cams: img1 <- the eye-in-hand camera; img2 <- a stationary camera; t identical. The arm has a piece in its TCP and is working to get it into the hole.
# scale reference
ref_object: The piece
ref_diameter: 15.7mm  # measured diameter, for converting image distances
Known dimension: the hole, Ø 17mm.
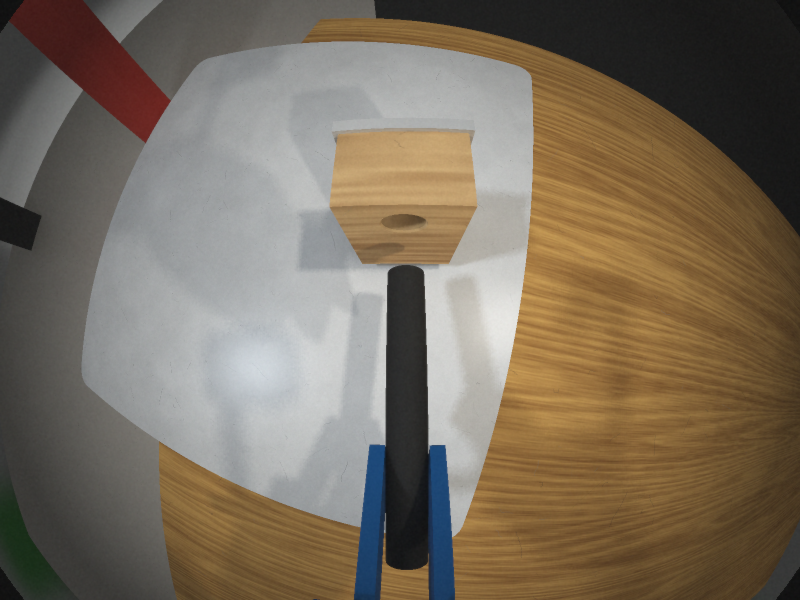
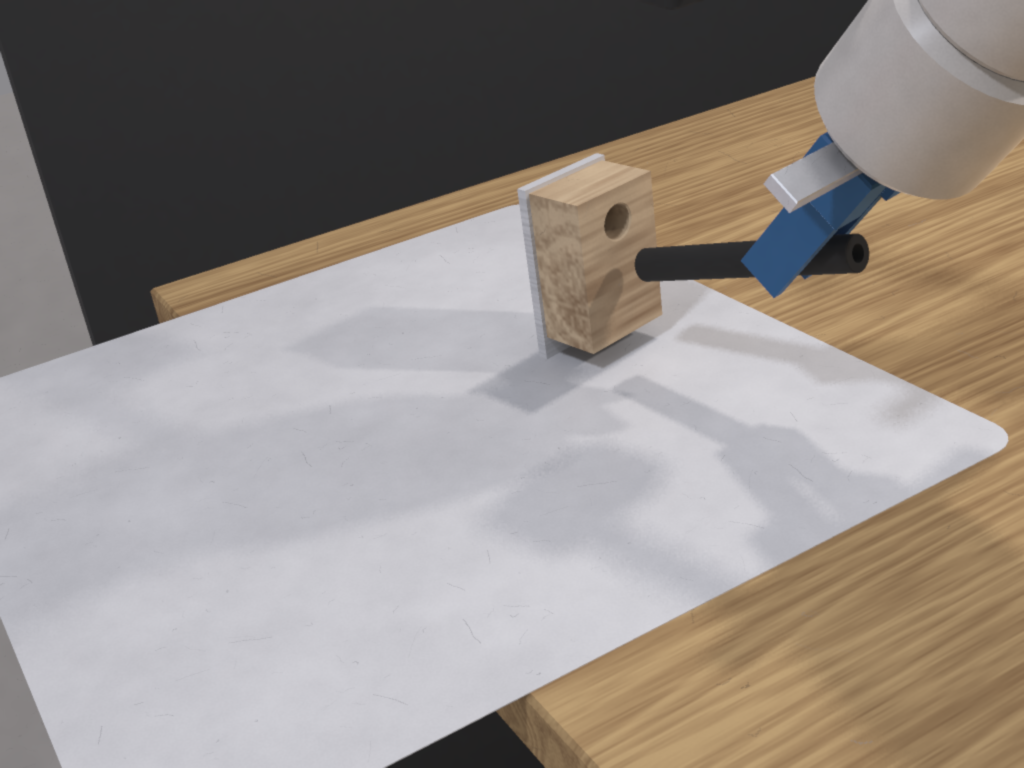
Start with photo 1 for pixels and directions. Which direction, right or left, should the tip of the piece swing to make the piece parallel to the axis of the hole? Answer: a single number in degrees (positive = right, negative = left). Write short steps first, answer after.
Tip at (405, 274)
50 mm back along its center line: (406, 393)
If it were straight, that would be at (405, 392)
The difference has a component of 1.5 px right
At about 2.54 px/mm, that's 1.5 / 2.54 = 0.6 mm
Its back end leans asin(0.6 / 50) = 1° that way, so its tip points left
Answer: +1
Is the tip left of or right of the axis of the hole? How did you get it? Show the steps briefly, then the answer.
Tip at (405, 274), hole at (403, 224)
Gap along the axis ≈ 15.4 mm
Pushed straight in, it lands at (405, 240)
Its miss has a component of 2.3 px right
Scale that way ≈ 2.44 px/mm
Offset = 2.3 / 2.44 = 0.9 mm
Answer: Right
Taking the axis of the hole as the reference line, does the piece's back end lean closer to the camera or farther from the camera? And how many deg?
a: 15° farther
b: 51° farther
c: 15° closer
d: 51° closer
c
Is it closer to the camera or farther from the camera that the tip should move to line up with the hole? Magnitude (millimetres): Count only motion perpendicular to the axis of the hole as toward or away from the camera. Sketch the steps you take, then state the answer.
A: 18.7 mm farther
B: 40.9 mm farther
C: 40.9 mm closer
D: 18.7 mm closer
Photo 1: tip at (405, 274), hole at (403, 224)
Photo 2: tip at (646, 264), hole at (617, 221)
Let g be the gap along the axis, d the offset away from photo 1's camera, and s the offset to the right in photo 1
s ≈ 0.9 mm
In photo 1 it looks 21.3 mm out along the axis: 0.92 g + 0.38 d = 21.3
In photo 2 it looks 15.8 mm across the axis (down is positive): 0.87 d - 0.48 s = 15.8
Solving: g = 15.4 mm, d = 18.7 mm
Answer: D
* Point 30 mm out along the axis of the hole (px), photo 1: (403, 302)
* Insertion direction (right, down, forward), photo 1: [0.01, -0.99, 0.14]
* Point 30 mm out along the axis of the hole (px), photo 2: (666, 234)
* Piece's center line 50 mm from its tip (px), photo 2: (728, 260)
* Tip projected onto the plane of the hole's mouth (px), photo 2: (622, 257)
